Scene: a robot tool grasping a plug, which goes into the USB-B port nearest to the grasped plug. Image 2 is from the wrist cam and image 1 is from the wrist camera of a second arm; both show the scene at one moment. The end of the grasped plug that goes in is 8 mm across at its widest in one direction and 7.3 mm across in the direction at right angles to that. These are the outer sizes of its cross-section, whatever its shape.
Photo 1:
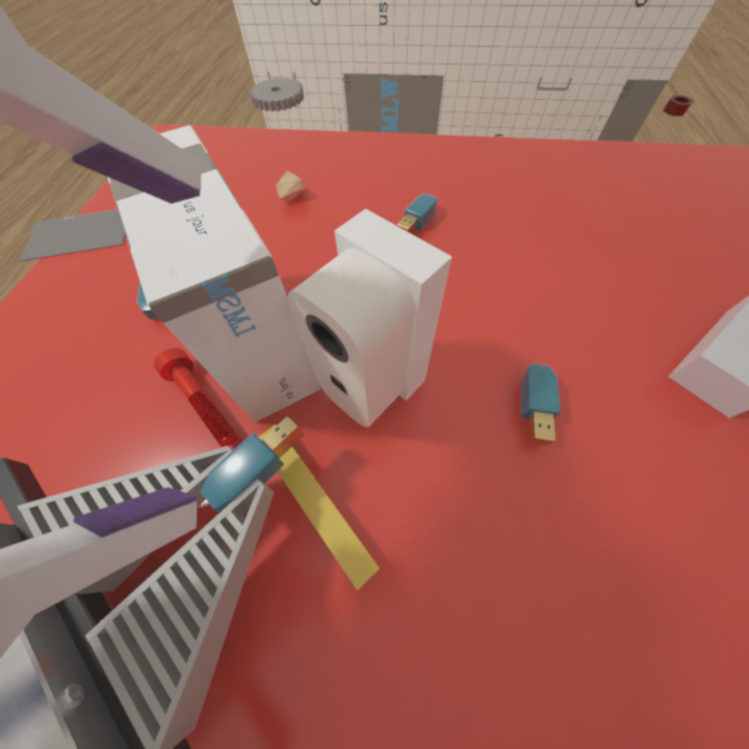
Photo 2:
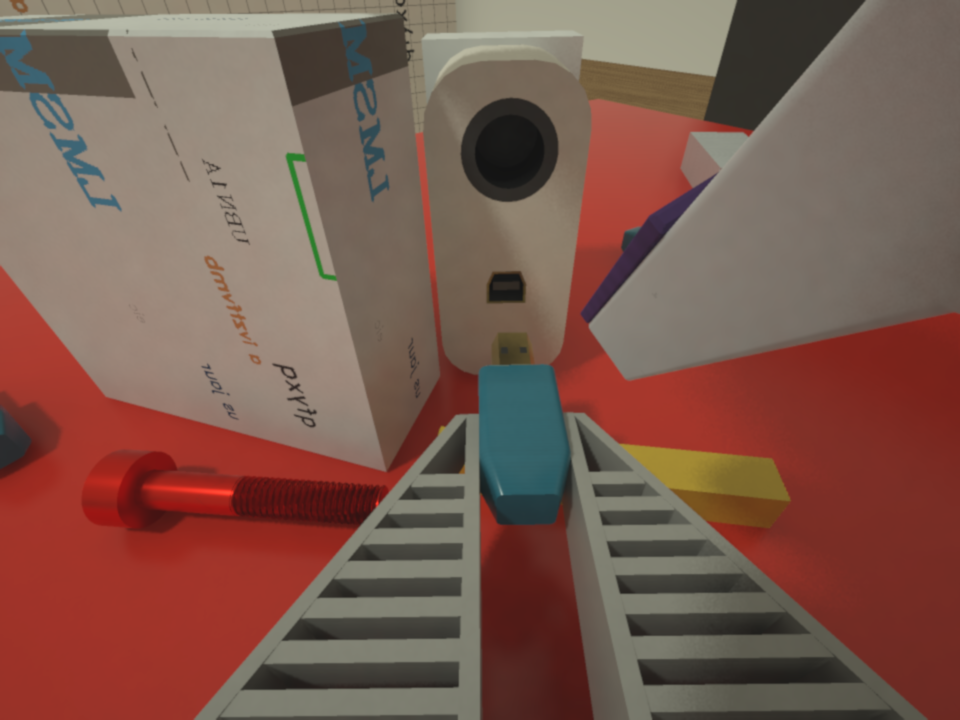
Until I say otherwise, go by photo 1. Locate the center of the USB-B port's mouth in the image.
x=338, y=384
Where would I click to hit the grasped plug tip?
x=295, y=424
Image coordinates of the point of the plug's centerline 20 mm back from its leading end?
x=251, y=465
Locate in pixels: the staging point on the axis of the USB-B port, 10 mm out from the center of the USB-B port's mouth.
x=319, y=401
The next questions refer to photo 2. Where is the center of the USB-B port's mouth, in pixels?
x=506, y=287
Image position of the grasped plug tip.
x=511, y=346
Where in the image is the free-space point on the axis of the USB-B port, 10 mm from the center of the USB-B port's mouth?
x=508, y=311
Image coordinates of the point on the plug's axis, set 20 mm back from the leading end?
x=518, y=421
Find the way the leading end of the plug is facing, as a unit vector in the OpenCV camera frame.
[-0.01, -0.65, 0.76]
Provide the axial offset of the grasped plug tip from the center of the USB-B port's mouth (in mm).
22.4
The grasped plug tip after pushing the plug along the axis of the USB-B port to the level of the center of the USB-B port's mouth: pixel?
x=505, y=287
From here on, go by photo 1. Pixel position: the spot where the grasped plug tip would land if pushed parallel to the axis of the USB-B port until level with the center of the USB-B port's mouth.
x=338, y=384
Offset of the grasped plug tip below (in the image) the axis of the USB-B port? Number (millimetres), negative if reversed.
-0.1
